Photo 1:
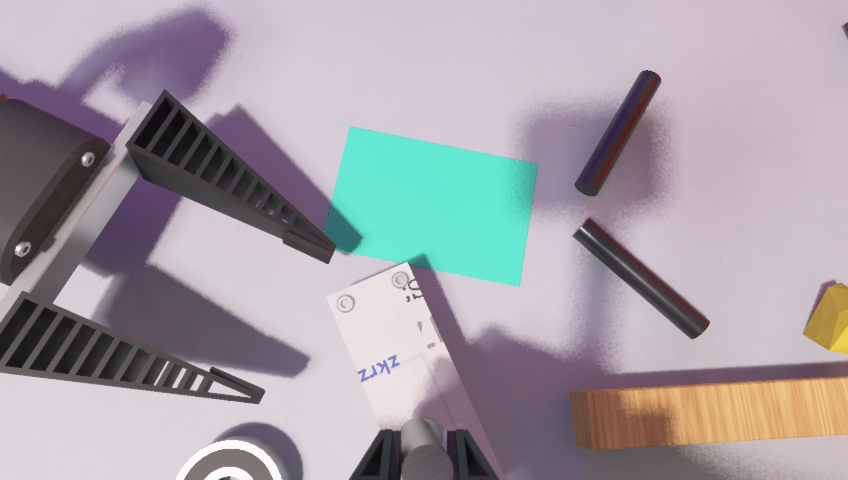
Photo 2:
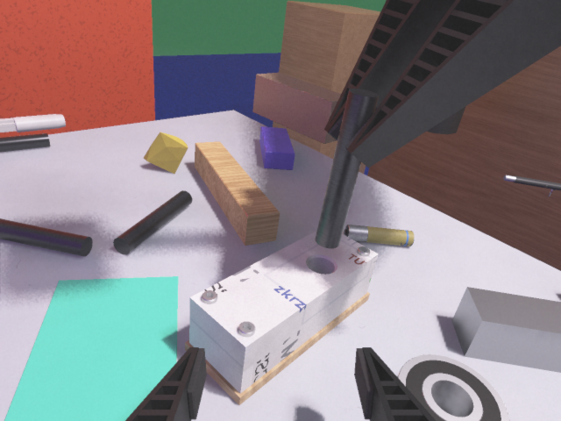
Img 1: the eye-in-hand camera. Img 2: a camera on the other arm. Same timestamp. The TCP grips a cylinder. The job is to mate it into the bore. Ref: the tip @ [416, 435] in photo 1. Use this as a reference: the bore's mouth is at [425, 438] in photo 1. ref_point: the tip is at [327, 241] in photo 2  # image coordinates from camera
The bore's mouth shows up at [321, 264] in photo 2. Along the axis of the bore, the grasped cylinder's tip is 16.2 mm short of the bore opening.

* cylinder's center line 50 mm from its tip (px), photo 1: [423, 460]
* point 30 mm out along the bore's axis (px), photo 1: [431, 447]
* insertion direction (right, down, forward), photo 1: [-0.05, 0.24, 0.97]
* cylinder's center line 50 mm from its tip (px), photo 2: [353, 134]
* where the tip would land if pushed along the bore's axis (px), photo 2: [321, 269]
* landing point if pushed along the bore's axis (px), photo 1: [414, 431]
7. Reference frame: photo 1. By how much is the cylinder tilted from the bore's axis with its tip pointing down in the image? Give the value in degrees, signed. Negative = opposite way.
-1.5
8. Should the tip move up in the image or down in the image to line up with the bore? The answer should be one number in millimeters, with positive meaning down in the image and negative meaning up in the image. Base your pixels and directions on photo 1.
2.3
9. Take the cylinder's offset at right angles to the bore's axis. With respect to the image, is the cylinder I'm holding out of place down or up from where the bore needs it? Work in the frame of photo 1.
up
